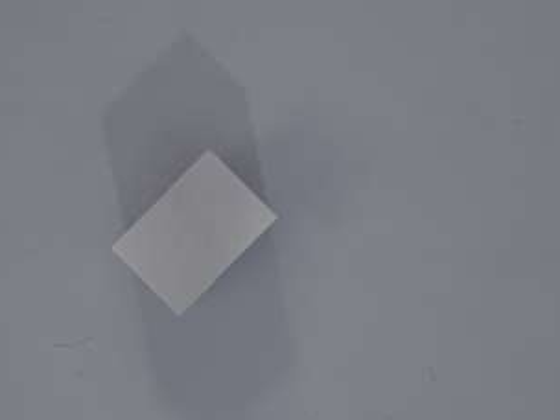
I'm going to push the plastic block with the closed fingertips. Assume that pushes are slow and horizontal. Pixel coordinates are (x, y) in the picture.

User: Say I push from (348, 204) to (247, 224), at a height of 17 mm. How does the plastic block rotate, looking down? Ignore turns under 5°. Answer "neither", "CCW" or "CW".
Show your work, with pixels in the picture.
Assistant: In the picture, it goes mostly left.
The center of mass is at (197, 233).
The push's line passes through the center of mass.
Pushing left, through the center of mass, slides it with almost no turn.
Answer: neither
